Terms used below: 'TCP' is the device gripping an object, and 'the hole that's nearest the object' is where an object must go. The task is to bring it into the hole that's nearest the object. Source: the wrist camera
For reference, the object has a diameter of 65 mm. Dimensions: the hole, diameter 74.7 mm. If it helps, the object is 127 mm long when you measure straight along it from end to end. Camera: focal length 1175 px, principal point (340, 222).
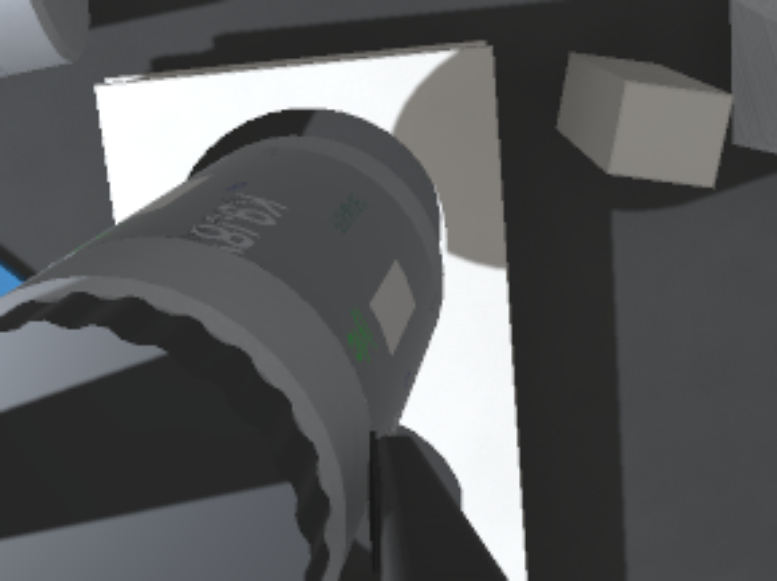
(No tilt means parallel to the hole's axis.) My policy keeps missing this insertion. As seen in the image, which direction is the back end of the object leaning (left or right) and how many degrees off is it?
Left, 12 degrees
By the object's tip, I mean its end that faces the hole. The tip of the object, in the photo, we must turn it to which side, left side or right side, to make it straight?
left
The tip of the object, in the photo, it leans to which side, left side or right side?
right
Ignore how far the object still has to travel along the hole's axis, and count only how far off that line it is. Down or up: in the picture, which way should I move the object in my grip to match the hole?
down
